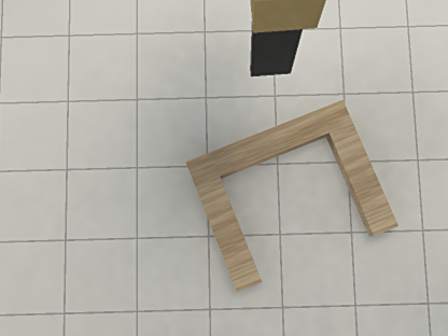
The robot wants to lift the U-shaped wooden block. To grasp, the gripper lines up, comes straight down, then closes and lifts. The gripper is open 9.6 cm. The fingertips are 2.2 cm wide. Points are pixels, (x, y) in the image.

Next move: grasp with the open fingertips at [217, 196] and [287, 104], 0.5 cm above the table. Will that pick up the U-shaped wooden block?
No.
